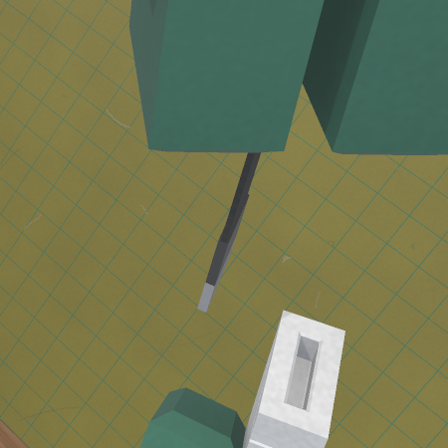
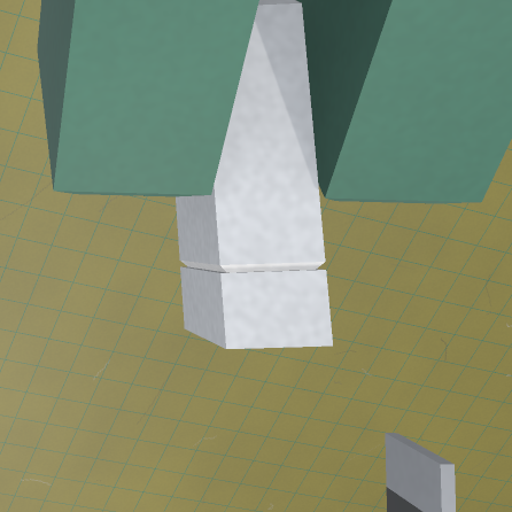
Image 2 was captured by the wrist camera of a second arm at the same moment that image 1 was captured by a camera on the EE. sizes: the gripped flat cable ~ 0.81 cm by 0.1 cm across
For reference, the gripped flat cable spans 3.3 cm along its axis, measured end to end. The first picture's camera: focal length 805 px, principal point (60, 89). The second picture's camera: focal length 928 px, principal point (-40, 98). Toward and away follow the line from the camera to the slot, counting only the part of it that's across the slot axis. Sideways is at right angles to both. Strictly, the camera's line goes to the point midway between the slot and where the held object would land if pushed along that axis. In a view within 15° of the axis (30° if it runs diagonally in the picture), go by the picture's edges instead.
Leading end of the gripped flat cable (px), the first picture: (213, 284)
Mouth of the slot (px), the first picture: (304, 369)
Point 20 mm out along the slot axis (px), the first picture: (350, 242)
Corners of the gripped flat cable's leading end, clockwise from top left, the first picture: (219, 258), (227, 261), (206, 312), (197, 308)
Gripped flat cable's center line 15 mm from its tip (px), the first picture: (246, 178)
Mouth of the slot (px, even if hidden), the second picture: (251, 336)
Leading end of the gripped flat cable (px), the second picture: (417, 447)
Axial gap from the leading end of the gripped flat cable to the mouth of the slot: 8.2 mm
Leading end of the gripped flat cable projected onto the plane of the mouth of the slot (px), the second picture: (405, 331)
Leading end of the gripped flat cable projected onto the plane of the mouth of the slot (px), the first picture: (202, 332)
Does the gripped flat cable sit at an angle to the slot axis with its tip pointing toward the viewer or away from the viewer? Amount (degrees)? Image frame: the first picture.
Toward, 3°
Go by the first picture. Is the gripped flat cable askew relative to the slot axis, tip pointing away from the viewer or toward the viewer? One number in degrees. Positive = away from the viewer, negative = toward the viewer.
-3
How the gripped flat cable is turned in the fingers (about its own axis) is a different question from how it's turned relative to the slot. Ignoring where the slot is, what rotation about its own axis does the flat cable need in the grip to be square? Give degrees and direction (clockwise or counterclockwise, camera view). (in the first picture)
27° counterclockwise
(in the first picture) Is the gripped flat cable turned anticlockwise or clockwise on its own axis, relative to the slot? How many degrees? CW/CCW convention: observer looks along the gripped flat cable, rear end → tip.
Clockwise, 3°
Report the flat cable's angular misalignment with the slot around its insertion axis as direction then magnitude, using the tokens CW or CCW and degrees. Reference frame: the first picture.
CW 3
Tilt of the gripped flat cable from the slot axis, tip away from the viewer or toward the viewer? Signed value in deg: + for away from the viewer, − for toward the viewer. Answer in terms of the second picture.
-2
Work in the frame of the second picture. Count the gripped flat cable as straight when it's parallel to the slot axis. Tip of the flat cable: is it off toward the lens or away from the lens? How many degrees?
Toward the lens, 2°
